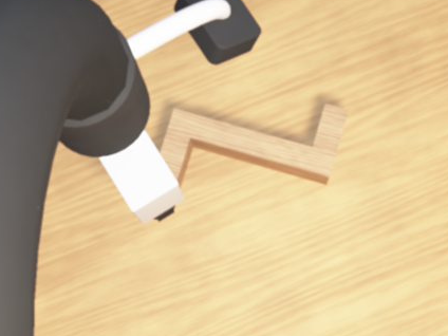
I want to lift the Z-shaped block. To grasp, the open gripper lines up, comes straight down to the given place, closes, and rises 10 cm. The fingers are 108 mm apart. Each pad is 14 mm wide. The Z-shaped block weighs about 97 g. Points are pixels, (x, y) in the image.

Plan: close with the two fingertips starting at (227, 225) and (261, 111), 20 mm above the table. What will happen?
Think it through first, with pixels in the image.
Way in: clear.
The fingers overlap it by 12 mm from their tips.
Width at the pads: 21 mm
Once gripped, the pads press on it head-on.
Weight: about 97 g
Center of mass: (251, 147), 1 mm horizontally from the middle of where it's gripped
The pads can hold that.
Answer: It's held firmly, and lifts cleanly.
